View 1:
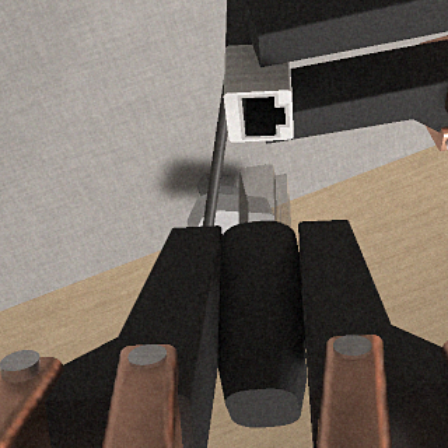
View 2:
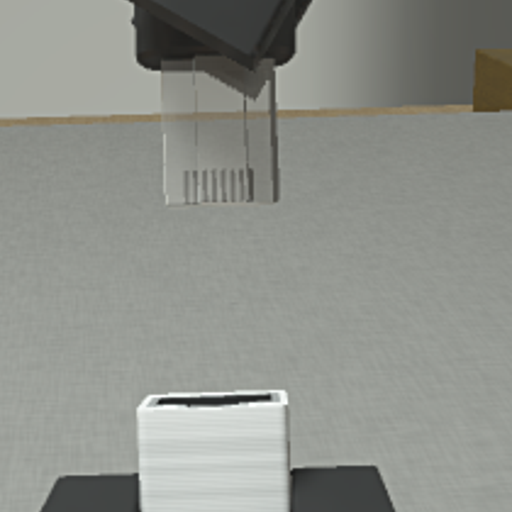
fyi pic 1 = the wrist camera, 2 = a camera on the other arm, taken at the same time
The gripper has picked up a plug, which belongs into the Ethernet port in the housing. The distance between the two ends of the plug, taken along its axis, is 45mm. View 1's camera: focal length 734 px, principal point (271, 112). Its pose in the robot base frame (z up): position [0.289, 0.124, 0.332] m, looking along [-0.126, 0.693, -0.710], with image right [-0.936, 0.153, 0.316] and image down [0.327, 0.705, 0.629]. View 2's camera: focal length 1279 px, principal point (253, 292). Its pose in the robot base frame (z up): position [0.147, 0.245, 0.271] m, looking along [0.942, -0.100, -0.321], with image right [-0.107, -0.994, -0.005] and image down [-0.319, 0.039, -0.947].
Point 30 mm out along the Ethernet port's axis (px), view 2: (203, 114)
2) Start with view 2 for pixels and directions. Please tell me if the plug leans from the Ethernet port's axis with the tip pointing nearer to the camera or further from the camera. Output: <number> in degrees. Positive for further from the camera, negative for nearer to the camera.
0
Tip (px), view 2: (221, 205)
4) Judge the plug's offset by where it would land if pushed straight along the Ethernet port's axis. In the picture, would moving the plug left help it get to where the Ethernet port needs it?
Yes
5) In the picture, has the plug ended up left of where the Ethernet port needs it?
No
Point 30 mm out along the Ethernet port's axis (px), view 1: (261, 227)
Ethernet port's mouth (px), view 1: (259, 117)
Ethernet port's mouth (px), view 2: (214, 399)
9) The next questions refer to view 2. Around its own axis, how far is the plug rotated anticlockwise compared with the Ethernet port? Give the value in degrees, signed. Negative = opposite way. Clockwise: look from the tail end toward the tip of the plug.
5
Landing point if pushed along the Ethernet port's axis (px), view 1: (259, 112)
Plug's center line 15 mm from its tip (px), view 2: (216, 62)
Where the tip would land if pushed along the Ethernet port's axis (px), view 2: (228, 399)
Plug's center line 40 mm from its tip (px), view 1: (263, 376)
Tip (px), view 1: (260, 184)
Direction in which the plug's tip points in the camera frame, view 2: [0.04, 1.00, 0.02]
